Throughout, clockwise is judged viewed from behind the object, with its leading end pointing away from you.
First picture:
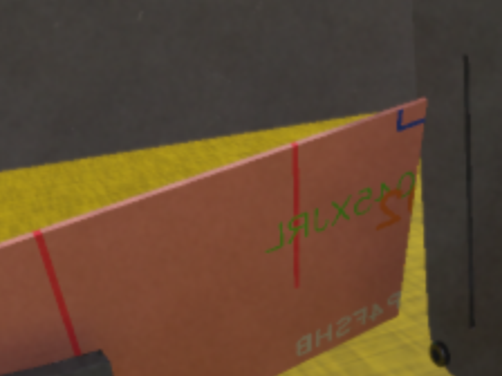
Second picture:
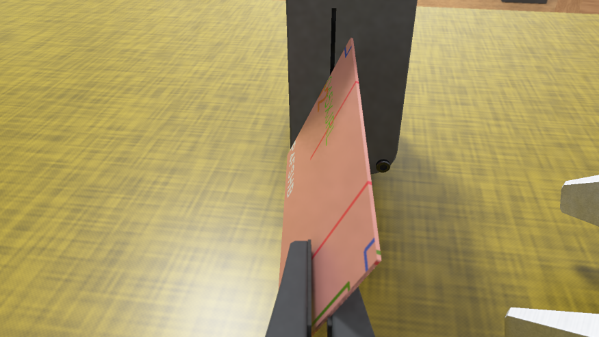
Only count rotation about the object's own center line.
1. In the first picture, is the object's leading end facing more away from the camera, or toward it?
Away

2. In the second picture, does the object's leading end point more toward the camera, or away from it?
Away

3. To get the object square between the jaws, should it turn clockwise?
No

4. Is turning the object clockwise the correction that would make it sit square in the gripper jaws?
No
